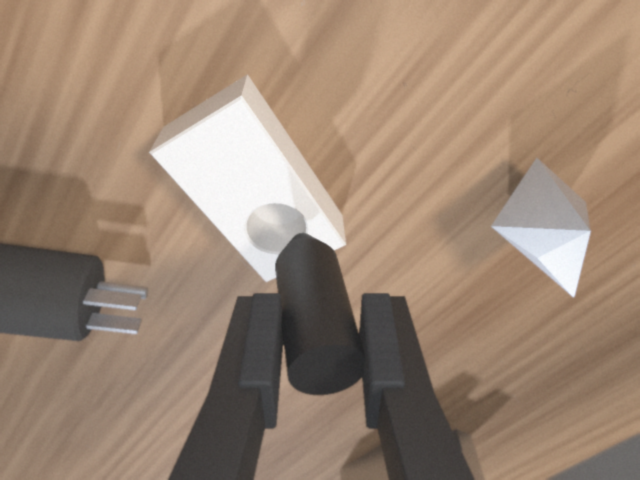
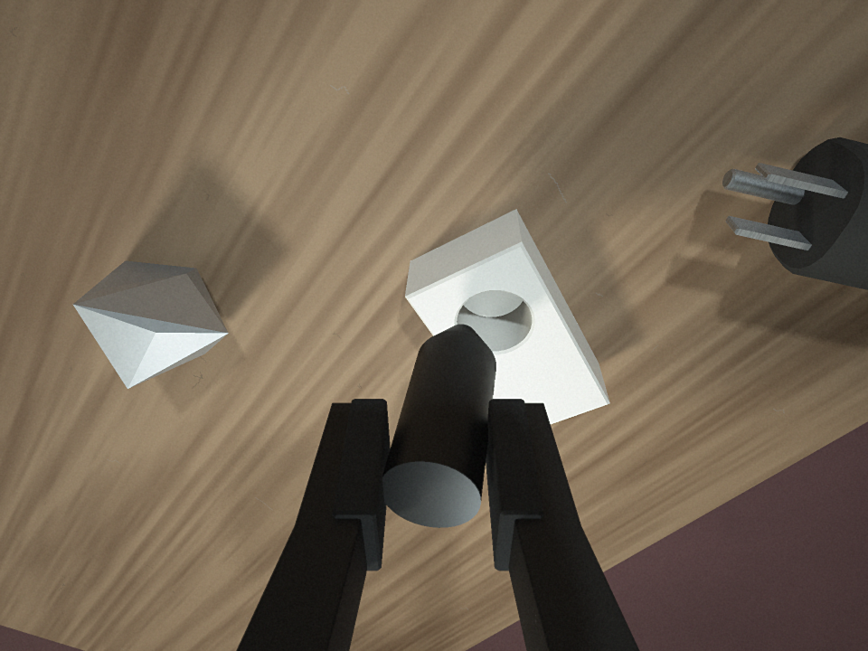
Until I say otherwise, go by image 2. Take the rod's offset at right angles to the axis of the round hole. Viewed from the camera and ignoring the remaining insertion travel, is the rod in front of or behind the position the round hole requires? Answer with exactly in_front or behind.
in_front
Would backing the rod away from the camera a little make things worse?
No
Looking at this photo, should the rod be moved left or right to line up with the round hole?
It should be moved right.
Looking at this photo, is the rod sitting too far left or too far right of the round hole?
It's sitting too far left.
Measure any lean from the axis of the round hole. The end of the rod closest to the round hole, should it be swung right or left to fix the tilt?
It should be swung left.
